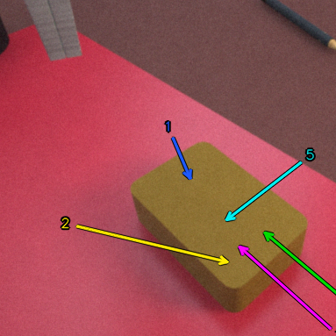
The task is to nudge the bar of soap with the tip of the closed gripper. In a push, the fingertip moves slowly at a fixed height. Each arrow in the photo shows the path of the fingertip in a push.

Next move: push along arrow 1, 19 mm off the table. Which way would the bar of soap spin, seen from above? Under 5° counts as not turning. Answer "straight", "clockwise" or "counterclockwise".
straight
